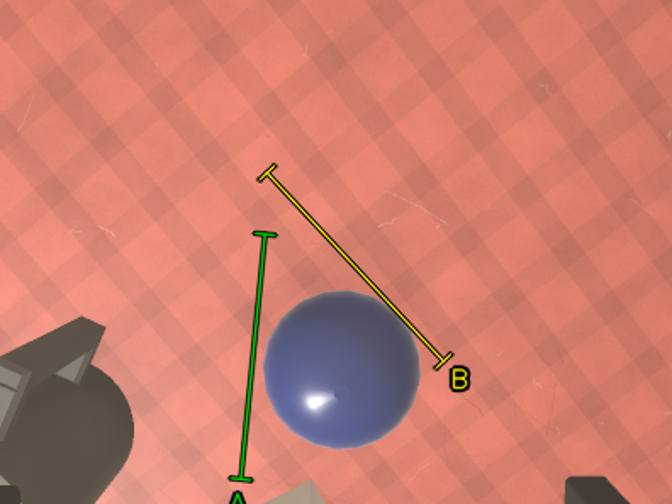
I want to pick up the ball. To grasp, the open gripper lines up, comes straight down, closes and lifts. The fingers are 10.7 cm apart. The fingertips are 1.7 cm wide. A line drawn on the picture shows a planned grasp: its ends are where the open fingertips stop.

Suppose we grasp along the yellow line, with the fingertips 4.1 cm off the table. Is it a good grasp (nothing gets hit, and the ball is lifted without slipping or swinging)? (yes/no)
no
